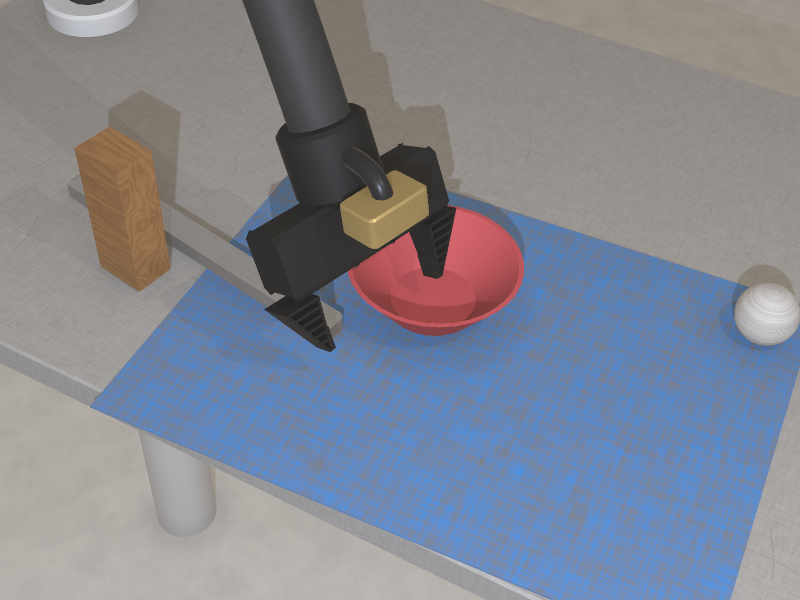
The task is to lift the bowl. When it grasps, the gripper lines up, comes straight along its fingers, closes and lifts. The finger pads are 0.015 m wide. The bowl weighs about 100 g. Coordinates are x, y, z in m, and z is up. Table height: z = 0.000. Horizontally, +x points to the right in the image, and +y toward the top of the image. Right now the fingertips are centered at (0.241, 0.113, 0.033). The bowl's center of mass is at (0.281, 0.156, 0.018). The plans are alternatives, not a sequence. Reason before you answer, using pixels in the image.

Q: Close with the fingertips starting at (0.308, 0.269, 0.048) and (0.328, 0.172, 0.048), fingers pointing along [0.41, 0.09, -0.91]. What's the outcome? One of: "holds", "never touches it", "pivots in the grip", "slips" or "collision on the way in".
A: Open fingertips: (466, 158) and (498, 240)
Their height above the table: 0.048 m
Way in: clear.
Between the pads: nothing. They close 0.005 m short of it.
Answer: never touches it

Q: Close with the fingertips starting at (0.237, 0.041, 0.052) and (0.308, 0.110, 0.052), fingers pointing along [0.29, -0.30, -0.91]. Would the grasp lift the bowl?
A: Open fingertips: (373, 369) and (476, 296)
Their height above the table: 0.052 m
Way in: clear.
Between the pads: nothing. They close 0.009 m short of it.
Answer: No
